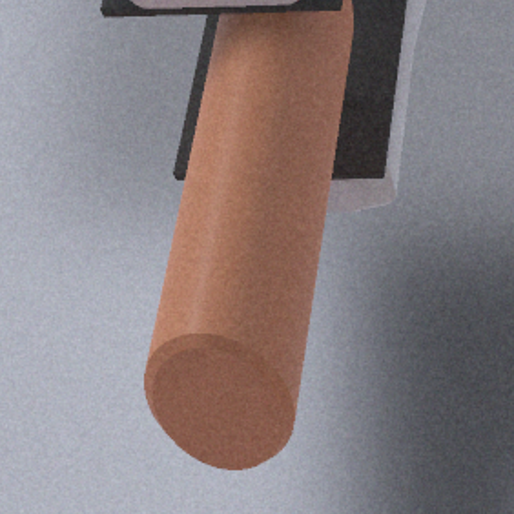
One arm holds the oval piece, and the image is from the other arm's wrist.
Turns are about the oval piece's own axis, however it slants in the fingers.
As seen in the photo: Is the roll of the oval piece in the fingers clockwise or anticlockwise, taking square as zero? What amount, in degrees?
9 degrees clockwise
